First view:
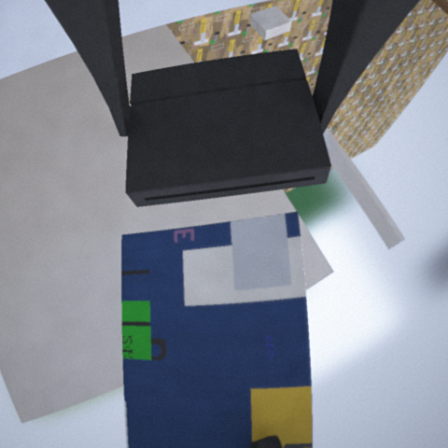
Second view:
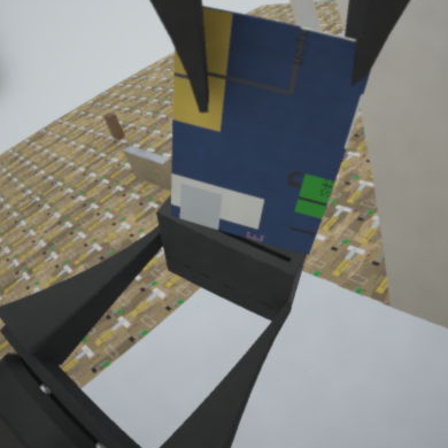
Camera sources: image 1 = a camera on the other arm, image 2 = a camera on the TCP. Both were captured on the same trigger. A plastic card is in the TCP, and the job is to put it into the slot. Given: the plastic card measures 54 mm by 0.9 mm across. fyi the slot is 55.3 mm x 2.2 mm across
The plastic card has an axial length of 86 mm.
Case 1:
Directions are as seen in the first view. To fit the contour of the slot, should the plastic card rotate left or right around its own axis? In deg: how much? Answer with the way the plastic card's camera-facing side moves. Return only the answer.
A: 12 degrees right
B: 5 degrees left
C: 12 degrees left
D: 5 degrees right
A

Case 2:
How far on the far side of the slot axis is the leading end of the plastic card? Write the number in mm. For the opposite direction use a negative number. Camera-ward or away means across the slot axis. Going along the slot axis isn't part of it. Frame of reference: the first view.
-6

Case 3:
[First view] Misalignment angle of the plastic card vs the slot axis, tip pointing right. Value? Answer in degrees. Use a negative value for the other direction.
1

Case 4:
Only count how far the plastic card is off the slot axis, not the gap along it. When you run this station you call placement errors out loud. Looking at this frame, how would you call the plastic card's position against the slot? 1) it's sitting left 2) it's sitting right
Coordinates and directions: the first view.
1

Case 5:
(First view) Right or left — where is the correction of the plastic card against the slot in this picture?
Right

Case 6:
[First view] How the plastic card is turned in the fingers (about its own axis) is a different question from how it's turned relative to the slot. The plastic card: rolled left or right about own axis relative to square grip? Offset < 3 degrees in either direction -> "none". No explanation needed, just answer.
Right

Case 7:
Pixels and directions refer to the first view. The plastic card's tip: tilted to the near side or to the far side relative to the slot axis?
Near side

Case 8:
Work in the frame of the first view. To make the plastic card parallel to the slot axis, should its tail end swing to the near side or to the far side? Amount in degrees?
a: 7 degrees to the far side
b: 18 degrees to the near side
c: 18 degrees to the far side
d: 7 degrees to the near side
d
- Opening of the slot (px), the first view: [229, 189]
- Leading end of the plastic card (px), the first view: [203, 225]
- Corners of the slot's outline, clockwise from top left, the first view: [144, 197], [315, 176], [314, 179], [146, 200]
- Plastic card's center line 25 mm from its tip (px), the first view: [207, 313]
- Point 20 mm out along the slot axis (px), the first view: [235, 250]
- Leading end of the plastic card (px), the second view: [239, 235]
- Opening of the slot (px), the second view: [229, 233]
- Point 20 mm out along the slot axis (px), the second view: [229, 204]
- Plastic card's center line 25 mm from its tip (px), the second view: [247, 188]
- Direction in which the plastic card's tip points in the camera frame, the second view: [-0.09, 0.77, 0.63]
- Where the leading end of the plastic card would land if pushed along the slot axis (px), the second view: [238, 253]
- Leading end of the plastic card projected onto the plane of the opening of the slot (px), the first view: [200, 182]

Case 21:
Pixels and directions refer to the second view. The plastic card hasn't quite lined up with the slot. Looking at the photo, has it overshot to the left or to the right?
It has overshot to the right.

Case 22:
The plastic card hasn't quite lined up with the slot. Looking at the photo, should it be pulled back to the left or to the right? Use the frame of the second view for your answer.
It should be pulled back to the left.

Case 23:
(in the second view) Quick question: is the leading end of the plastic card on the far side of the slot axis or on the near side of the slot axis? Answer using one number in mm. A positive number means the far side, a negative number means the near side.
-10

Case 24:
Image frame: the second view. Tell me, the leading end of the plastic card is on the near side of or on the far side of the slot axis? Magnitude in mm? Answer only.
10 mm to the near side
